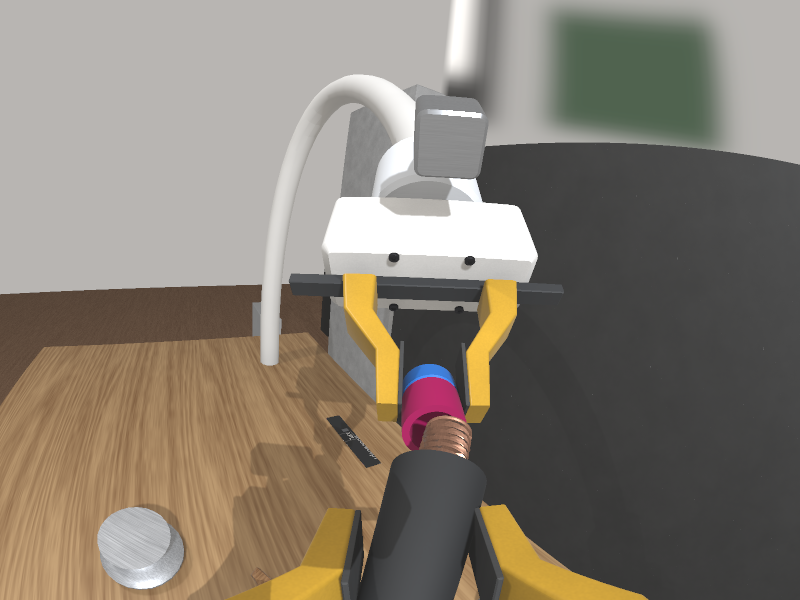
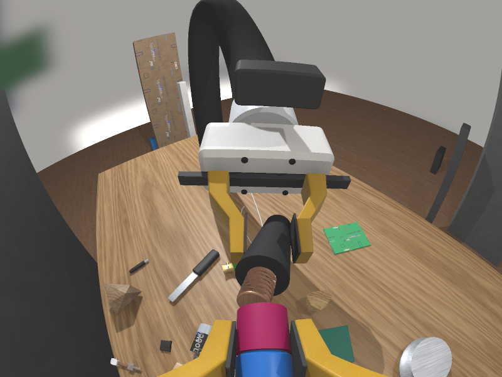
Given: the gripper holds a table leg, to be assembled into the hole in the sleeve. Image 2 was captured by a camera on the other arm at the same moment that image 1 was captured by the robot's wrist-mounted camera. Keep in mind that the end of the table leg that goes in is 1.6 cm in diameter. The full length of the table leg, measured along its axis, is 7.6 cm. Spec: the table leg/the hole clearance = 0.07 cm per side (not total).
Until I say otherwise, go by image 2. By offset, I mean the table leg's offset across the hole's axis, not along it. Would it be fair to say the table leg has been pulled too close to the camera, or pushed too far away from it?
pulled
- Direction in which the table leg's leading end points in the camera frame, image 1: [0.26, -0.49, 0.83]
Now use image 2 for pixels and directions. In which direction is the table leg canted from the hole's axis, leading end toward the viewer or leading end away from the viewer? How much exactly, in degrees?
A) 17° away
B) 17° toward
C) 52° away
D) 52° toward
B
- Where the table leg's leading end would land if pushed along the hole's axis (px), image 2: (252, 310)
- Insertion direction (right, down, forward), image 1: [0.00, -0.26, 0.97]
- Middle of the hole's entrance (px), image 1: (434, 432)
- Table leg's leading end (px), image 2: (252, 304)
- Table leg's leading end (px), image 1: (449, 430)
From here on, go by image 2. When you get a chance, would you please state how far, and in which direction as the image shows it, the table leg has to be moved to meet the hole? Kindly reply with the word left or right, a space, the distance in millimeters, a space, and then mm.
right 4 mm
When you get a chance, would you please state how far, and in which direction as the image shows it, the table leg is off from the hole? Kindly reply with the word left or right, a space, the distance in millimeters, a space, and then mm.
left 4 mm
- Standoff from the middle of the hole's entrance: 3 mm
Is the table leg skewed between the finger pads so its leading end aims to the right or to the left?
Left
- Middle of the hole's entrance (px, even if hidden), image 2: (262, 312)
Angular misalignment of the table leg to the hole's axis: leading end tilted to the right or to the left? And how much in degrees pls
14° left
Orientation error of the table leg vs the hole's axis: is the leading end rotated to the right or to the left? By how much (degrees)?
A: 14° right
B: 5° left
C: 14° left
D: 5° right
C
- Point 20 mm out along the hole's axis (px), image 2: (260, 276)
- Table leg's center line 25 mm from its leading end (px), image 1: (433, 494)
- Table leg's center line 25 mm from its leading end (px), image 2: (264, 270)
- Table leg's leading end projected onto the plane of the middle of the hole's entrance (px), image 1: (448, 425)
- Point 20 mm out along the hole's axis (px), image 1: (440, 471)
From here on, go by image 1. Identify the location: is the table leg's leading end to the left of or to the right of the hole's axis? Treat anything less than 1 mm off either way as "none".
Right
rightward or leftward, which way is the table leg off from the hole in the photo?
rightward
